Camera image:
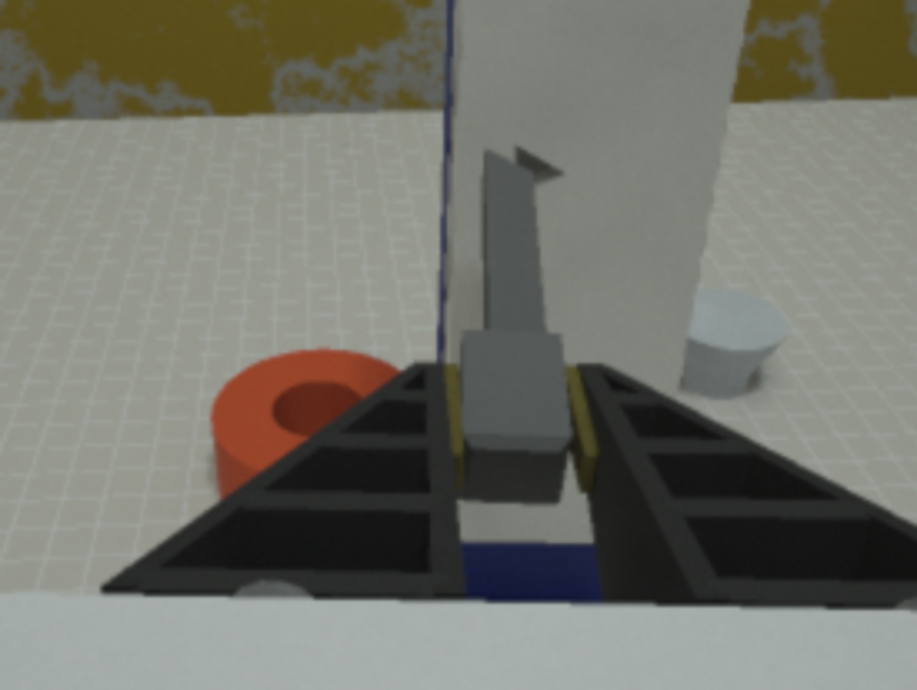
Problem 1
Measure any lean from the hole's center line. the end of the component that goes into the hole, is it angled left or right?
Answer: right
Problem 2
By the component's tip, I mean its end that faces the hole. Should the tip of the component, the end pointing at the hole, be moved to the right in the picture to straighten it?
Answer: No
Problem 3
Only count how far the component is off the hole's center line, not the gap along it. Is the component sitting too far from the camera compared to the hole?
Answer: No
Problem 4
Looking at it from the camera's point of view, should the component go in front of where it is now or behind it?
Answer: behind
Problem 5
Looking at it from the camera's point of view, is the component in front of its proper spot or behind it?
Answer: front
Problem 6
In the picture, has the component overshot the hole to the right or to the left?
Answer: It has overshot to the left.
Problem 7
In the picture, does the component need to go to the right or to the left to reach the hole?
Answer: It needs to go to the right.
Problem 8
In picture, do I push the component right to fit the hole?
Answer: Yes
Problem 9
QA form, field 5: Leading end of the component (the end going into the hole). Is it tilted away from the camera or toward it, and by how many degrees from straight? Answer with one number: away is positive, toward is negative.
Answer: -10.6°
